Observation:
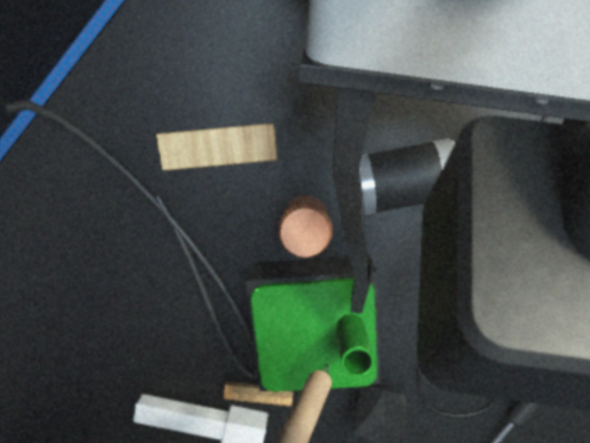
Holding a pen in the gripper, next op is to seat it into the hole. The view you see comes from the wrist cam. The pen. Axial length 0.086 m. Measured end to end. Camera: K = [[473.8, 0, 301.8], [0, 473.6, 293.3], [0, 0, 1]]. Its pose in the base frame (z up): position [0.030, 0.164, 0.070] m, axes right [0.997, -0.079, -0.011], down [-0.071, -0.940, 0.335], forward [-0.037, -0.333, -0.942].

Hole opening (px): (357, 362)
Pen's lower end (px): (327, 365)
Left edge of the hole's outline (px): (343, 364)
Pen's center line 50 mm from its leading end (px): (298, 427)
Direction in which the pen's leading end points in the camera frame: [0.25, -0.31, 0.91]
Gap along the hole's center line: 17.6 mm
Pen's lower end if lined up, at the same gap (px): (361, 380)
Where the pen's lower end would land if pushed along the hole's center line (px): (325, 348)
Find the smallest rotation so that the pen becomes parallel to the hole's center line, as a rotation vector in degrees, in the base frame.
[2, 14, 0]
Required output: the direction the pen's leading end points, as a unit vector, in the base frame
[0.24, -0.03, -0.97]
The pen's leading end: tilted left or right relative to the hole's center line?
Right
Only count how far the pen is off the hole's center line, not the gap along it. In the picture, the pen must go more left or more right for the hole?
More right
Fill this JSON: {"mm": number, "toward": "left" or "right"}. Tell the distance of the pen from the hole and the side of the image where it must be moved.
{"mm": 14.7, "toward": "right"}
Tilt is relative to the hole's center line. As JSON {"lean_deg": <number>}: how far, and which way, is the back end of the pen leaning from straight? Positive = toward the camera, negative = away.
{"lean_deg": 3}
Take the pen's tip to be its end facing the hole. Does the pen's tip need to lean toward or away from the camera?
It needs to lean toward the camera.
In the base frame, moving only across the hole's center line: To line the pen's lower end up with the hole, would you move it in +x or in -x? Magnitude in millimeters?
+x, 15.4 mm
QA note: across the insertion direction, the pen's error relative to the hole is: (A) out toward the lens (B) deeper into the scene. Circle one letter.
A
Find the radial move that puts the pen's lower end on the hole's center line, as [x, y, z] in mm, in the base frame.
[15.4, -9.1, 0.0]
